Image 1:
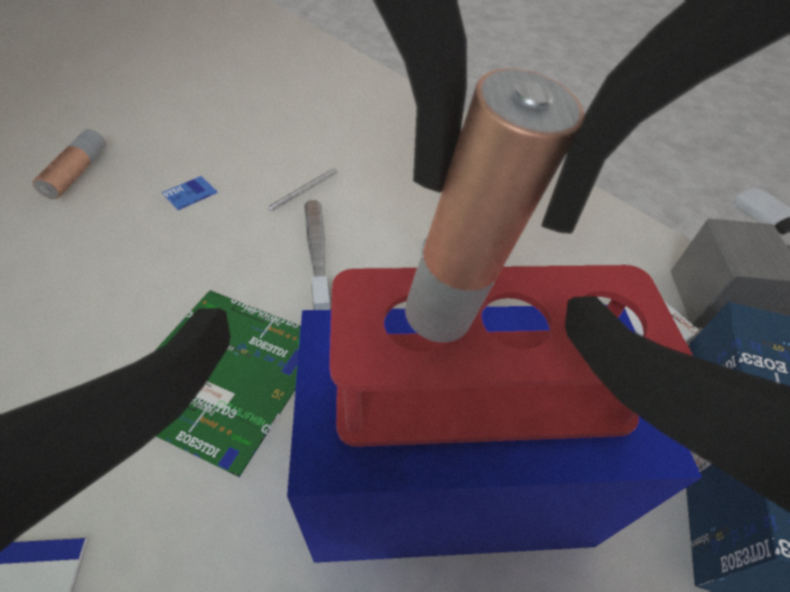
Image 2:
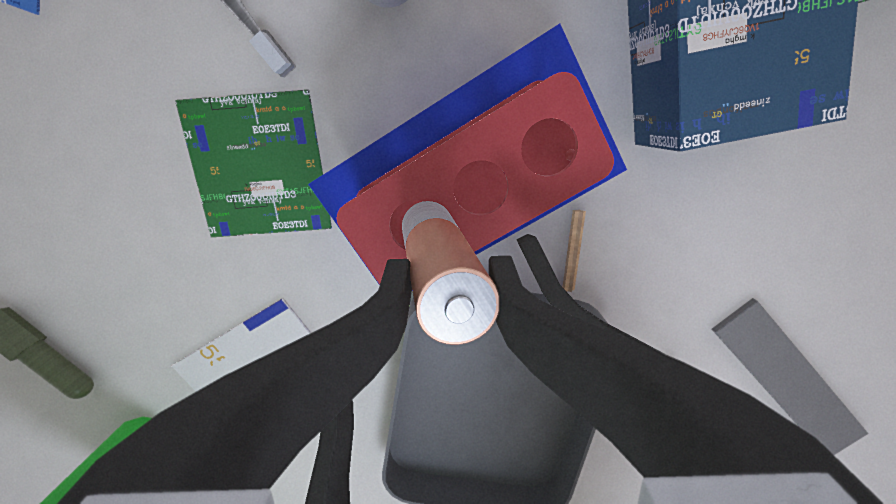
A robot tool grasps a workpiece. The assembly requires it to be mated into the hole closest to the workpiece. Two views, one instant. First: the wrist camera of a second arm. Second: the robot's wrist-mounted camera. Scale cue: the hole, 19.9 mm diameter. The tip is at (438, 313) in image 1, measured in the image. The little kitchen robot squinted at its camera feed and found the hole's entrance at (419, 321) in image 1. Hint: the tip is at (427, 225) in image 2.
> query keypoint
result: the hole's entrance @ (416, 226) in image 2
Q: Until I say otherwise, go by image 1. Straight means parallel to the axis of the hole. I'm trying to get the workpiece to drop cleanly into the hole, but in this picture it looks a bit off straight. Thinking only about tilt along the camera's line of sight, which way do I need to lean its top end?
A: Away from the camera
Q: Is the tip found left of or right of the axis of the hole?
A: right
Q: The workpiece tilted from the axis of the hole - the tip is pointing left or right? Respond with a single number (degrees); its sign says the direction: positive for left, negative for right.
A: 7
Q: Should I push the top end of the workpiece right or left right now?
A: Left
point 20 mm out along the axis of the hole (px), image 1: (426, 273)
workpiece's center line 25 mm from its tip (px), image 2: (435, 248)
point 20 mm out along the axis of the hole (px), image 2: (412, 242)
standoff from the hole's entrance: 5 mm
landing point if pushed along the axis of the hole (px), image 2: (427, 222)
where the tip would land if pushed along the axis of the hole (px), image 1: (436, 323)
